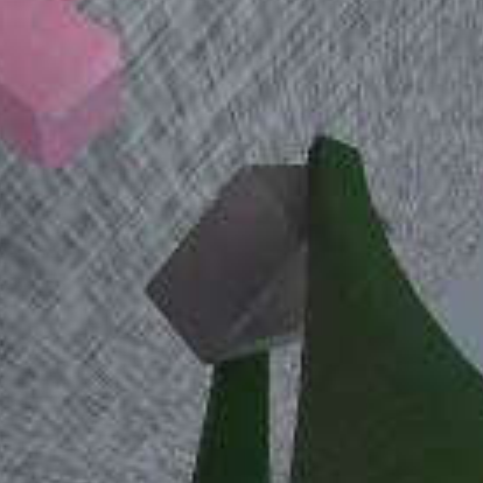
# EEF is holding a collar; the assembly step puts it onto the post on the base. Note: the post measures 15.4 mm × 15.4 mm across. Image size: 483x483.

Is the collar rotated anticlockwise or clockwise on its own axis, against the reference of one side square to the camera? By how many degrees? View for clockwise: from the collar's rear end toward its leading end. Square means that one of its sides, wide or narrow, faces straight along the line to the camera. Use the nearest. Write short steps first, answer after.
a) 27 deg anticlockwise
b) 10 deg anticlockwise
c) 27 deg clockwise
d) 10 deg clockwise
Across its leading end, its midline runs from (192,284) to (291,162)
Square to the camera, that would run from (174,281) to (306,168)
So it's rolled about 27° anticlockwise
Answer: a

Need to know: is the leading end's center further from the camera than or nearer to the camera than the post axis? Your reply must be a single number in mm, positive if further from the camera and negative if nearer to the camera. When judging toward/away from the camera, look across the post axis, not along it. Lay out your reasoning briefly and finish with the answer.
Leading end at (240,225), post at (91,114)
Gap along the axis ≈ 26.3 mm
Pushed straight on, it lands at (91,109)
Its miss has a component of 3.6 px nearer to the camera
Scale that way ≈ 2.97 px/mm
Offset = 3.6 / 2.97 = 1.2 mm
Answer: -1.2

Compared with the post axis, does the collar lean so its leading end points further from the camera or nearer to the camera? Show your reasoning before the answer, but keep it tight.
If it were straight, the collar would be seen about 74° from end-on
It's seen about 69° from end-on
Its rear end leans 74 - 69 = 5° nearer to the camera, so its leading end points further from the camera
Answer: further

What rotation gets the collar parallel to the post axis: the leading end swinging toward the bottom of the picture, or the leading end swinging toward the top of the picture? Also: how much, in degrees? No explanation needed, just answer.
11 deg down
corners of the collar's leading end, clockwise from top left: (241,163), (336,161), (239,277), (139,292)
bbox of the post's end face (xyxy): [59, 65, 121, 163]
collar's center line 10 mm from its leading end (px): (288,281)
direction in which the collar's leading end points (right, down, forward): [-0.61, -0.71, 0.34]
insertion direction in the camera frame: [-0.77, -0.59, 0.25]
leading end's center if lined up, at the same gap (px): (240,229)
